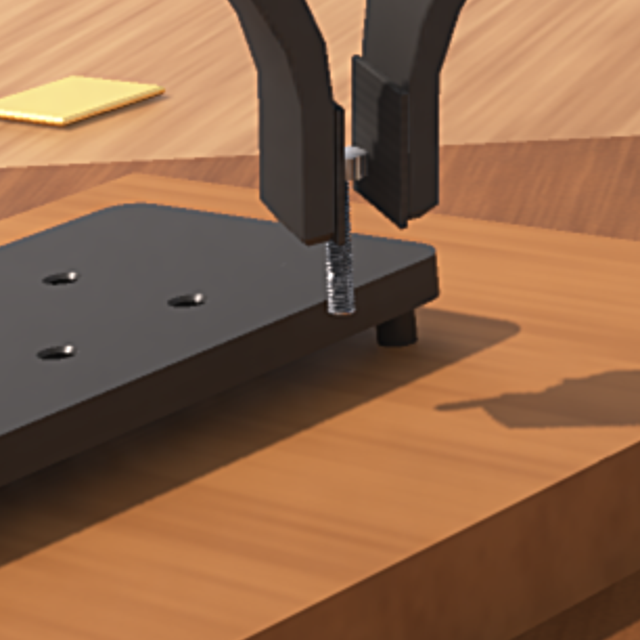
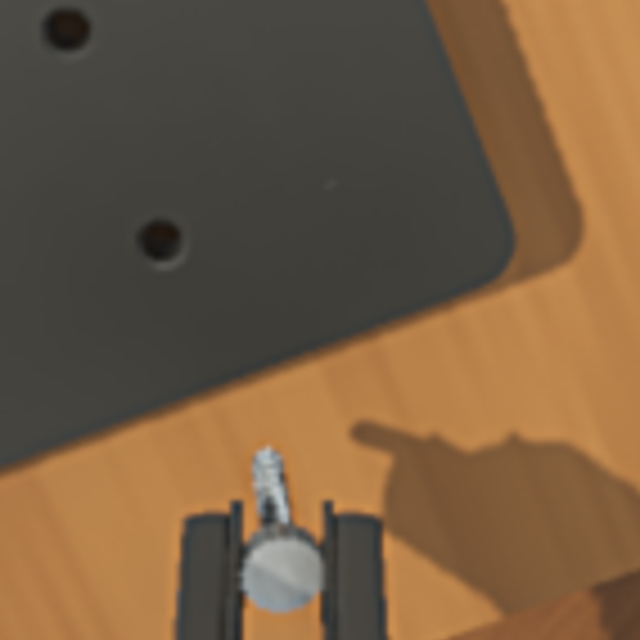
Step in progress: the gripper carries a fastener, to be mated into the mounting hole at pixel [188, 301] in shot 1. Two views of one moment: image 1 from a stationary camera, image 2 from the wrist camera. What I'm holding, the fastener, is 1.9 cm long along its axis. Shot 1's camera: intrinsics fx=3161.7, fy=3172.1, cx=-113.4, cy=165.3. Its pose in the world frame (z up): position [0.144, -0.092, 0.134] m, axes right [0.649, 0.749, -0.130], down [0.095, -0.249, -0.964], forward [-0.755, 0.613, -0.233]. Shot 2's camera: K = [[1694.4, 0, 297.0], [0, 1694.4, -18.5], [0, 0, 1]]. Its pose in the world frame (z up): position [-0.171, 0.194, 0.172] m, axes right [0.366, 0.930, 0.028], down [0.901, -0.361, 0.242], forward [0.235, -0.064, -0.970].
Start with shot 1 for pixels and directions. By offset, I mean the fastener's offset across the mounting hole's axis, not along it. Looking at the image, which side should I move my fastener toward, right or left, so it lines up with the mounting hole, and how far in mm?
Left, 17.7 mm

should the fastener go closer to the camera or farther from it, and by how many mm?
farther from the camera, 15.7 mm

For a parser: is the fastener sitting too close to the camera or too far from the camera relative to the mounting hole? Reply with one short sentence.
It is too close to the camera.

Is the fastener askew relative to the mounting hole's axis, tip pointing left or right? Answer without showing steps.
left
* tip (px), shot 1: (341, 311)
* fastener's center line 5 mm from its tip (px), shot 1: (339, 269)
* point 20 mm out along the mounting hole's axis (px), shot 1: (170, 139)
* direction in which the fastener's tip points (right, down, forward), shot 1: [0.07, 0.97, 0.21]
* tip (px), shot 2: (267, 462)
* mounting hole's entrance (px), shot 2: (162, 244)
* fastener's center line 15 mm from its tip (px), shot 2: (279, 552)
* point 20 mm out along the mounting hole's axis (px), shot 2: (149, 341)
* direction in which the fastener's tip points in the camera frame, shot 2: [-0.09, -0.24, 0.97]
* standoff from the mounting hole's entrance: 1.6 mm
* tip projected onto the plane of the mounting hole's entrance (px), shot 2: (267, 453)
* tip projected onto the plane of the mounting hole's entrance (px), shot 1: (343, 324)

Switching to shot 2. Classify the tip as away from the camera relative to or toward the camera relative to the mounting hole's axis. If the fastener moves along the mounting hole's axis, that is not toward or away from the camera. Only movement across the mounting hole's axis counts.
away
